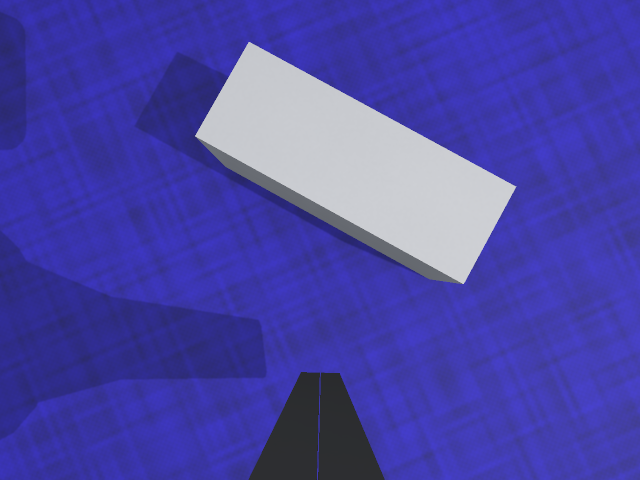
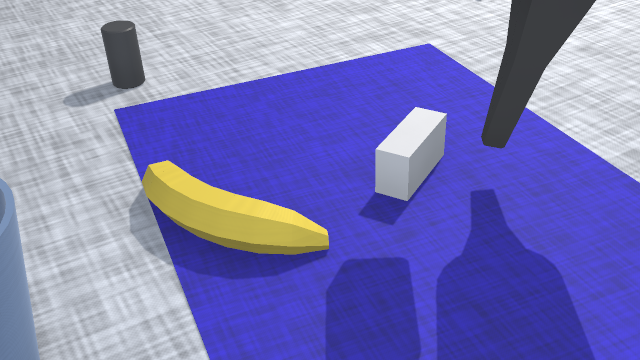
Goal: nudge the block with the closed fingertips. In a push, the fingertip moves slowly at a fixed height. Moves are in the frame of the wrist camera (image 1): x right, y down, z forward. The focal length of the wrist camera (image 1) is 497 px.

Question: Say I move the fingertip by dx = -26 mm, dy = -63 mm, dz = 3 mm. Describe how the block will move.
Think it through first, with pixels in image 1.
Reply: The push goes from (319, 400) to (199, 97).
In image 1, it goes mostly up.
The center of mass is at (350, 175). Projected to the push's height, it's at (352, 168).
The push's line passes left of the center of mass.
Pushing up, left of the center of mass, turns it clockwise.
Answer: It slides, and turns clockwise by about 20° (seen from above).
